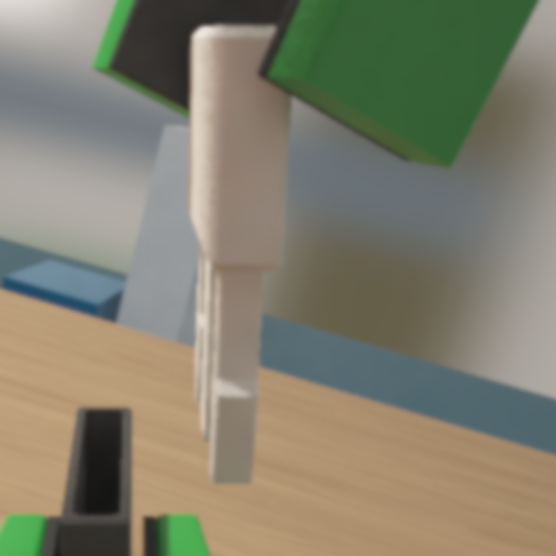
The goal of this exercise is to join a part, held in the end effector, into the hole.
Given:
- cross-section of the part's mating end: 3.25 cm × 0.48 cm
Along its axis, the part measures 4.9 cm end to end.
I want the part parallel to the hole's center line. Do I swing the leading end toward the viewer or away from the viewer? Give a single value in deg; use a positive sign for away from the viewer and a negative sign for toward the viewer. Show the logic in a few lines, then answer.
Leading end at (220, 433)
30 mm back along its center line: (229, 199)
If it were straight, that would be at (228, 199)
The difference has a component of 0.3 px toward the viewer
At about 1.41 px/mm, that's 0.3 / 1.41 = 0.2 mm
Its back end leans asin(0.2 / 30) = 0° that way
Final answer: 0
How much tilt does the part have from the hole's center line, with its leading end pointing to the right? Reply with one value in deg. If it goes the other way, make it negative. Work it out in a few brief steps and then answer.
Leading end at (220, 433)
30 mm back along its center line: (229, 199)
If it were straight, that would be at (228, 199)
The difference has a component of 0.8 px to the right
At about 8.49 px/mm, that's 0.8 / 8.49 = 0.1 mm
Its back end leans asin(0.1 / 30) = 0° that way
Final answer: 0
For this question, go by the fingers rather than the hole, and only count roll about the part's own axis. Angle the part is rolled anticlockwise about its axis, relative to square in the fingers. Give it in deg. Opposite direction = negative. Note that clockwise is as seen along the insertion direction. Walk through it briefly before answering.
Across its leading end, its midline runs from (202, 433) to (239, 433)
Square in the fingers, that would run from (204, 436) to (236, 430)
So it's rolled about 24° clockwise
Final answer: -24
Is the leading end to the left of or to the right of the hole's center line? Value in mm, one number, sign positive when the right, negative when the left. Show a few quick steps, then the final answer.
Leading end at (220, 433), hole at (100, 455)
Gap along the axis ≈ 3.0 mm
Pushed straight in, it lands at (219, 454)
Its miss has a component of 119.3 px to the right
Scale that way ≈ 7.68 px/mm
Offset = 119.3 / 7.68 = 15.5 mm
Final answer: +15.5
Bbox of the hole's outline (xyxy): [71, 409, 123, 515]
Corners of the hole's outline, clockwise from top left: (85, 409), (123, 409), (120, 515), (71, 515)
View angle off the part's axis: 67°
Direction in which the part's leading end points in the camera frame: [0.00, 0.93, 0.36]
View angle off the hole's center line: 66°
